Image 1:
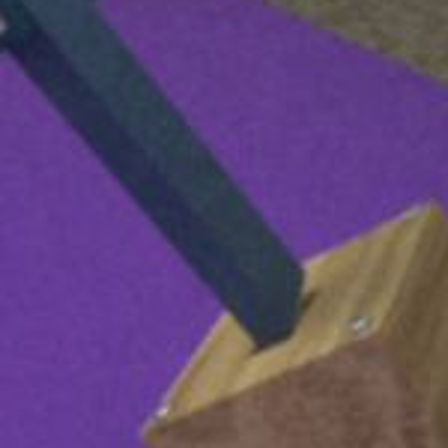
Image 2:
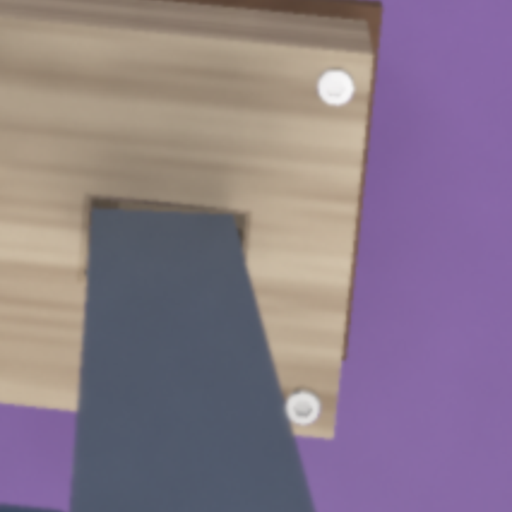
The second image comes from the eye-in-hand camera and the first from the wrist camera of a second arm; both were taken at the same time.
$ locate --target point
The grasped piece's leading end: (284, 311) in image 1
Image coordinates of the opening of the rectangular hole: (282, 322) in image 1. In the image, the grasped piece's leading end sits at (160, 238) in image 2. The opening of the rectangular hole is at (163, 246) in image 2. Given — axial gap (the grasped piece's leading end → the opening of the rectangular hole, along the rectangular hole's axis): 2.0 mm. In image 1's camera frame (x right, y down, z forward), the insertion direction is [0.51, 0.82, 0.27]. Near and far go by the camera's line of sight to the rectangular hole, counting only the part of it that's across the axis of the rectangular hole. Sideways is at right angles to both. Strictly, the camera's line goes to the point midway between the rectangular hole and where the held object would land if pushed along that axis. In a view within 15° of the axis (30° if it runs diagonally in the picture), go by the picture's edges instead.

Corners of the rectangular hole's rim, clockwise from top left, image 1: (275, 308), (318, 288), (289, 338), (243, 359)
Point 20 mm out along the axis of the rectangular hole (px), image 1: (236, 252)
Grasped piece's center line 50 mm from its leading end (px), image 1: (151, 149)
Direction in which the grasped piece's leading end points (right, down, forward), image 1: [0.55, 0.72, 0.42]
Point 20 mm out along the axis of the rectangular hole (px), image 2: (143, 294)
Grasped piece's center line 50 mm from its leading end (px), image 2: (174, 393)
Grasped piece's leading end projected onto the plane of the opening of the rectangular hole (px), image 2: (162, 234)
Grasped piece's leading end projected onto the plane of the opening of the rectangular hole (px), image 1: (289, 318)
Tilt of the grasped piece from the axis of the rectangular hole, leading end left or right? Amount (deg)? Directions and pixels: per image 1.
Right, 6°
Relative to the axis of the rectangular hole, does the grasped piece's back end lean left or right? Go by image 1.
Left
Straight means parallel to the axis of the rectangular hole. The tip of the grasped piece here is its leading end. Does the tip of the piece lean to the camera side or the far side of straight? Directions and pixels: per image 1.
It leans to the far side, by 9°.
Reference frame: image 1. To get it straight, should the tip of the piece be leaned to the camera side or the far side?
Lean it 9° to the camera side.
